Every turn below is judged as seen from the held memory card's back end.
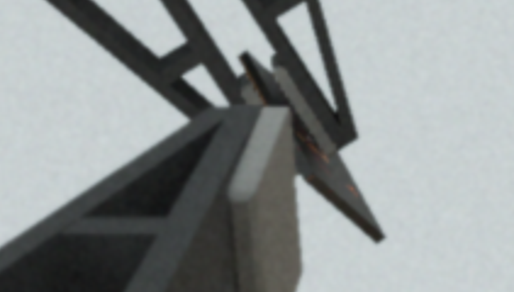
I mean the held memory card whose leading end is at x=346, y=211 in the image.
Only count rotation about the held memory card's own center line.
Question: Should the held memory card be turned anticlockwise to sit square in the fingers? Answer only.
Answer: Yes
